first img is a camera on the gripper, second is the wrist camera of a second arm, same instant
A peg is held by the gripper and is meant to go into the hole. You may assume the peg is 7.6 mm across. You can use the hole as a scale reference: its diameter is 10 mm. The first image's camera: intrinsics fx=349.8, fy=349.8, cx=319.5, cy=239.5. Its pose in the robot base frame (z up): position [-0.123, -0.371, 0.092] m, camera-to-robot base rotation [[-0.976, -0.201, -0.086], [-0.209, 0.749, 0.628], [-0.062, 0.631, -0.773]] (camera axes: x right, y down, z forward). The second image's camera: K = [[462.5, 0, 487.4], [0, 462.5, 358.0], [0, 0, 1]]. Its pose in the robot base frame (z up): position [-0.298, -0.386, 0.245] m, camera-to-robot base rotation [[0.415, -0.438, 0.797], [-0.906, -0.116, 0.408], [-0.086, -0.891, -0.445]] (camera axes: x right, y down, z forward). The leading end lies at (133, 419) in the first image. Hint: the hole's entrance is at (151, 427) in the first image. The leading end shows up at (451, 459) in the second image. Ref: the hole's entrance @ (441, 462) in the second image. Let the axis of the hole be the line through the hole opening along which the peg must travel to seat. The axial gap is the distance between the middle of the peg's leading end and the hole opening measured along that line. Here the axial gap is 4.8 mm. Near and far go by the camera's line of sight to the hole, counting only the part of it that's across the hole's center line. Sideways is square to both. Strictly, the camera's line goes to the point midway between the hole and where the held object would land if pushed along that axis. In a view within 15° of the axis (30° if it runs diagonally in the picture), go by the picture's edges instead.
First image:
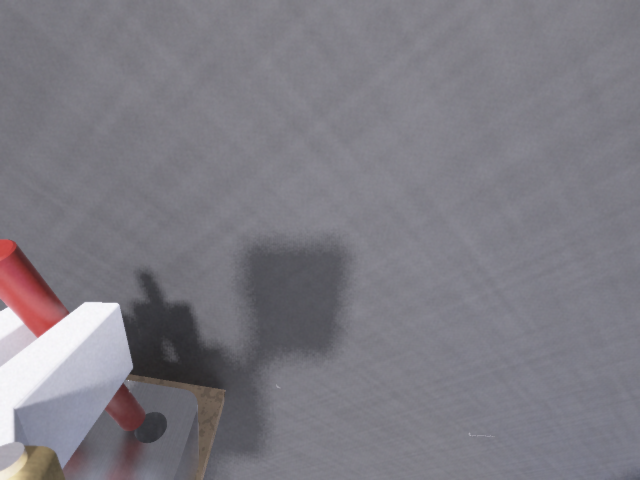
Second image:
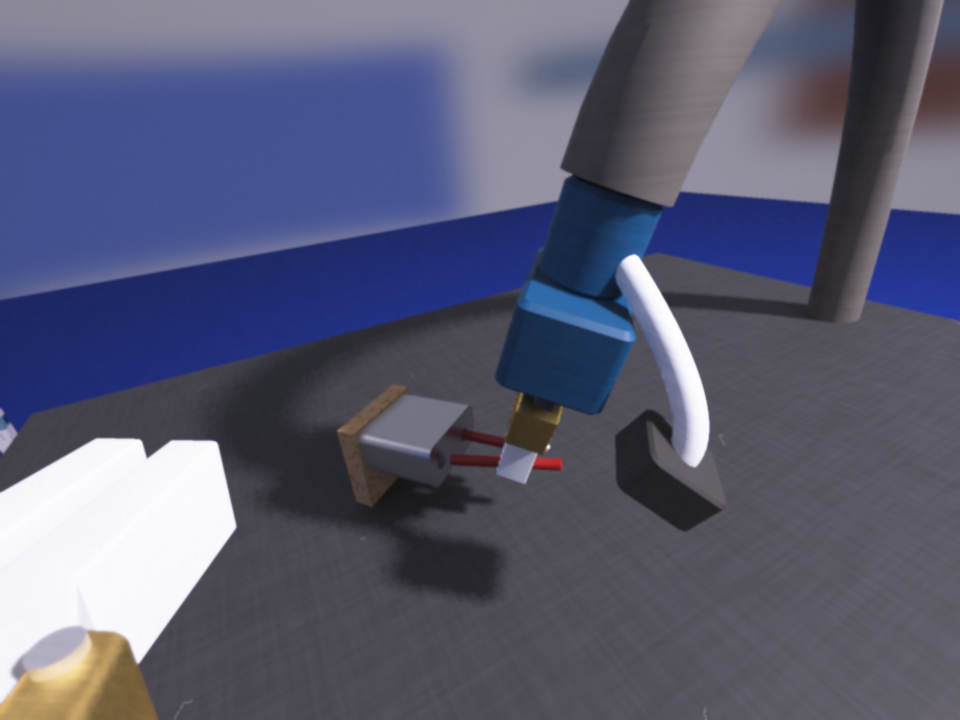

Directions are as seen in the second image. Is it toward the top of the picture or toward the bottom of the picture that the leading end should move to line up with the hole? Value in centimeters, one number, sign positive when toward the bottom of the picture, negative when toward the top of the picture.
0.37
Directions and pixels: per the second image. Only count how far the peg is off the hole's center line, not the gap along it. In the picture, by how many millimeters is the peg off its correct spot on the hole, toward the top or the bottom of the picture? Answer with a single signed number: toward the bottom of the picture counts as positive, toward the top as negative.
-3.7 mm
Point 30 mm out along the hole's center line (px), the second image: (481, 472)
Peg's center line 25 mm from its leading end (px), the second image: (486, 461)
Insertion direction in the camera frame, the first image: [-0.21, 0.75, 0.63]
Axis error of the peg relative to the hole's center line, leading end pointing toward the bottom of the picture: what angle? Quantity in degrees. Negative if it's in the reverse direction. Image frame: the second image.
10
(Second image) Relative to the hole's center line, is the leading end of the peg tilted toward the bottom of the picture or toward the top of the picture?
Down
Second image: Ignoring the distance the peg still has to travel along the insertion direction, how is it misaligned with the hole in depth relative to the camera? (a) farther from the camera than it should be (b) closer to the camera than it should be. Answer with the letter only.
a
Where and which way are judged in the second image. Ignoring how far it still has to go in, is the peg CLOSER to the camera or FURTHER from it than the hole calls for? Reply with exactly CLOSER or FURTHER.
FURTHER
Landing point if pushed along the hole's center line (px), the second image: (445, 458)
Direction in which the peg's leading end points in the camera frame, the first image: [0.01, 0.76, 0.65]
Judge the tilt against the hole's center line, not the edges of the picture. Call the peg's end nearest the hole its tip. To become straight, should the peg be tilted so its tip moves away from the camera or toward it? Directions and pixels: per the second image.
It should be tilted so its tip moves away from the camera.
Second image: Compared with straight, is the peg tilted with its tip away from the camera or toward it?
It's tilted with its tip toward the camera.
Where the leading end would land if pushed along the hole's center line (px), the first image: (135, 425)
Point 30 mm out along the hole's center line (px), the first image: (141, 383)
